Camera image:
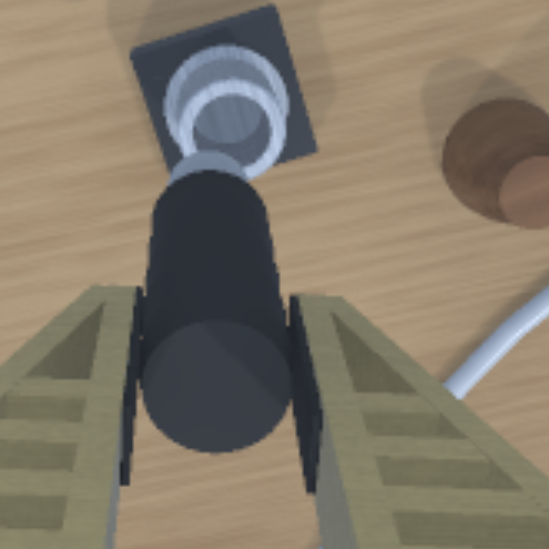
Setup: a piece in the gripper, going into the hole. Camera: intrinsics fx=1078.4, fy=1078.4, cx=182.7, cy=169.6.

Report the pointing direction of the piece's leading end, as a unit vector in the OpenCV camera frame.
[0.01, -0.32, 0.95]
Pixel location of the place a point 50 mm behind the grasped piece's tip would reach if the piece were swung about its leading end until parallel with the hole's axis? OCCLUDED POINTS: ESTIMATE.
[229, 349]
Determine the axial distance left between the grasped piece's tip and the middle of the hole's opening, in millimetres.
18.1 mm
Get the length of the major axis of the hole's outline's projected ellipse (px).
78 px
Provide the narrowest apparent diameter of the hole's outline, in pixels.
74 px
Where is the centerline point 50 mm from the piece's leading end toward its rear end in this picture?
[215, 354]
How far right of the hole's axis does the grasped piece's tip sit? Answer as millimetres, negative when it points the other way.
-5.1
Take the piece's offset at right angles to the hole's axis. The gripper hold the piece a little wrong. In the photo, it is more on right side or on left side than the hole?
Left side
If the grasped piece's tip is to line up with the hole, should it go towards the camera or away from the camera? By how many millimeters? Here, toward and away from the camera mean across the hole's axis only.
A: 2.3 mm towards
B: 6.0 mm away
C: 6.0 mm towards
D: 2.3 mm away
A
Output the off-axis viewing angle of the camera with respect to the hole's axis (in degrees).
17 deg
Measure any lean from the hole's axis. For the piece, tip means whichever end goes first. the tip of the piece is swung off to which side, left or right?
right
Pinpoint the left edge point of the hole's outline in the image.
[193, 139]
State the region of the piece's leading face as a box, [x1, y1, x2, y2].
[169, 151, 246, 224]
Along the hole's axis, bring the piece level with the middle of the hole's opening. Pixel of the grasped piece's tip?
[203, 151]
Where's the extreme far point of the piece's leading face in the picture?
[214, 223]
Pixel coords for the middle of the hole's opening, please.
[232, 132]
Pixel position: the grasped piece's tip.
[208, 188]
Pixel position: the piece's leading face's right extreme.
[246, 181]
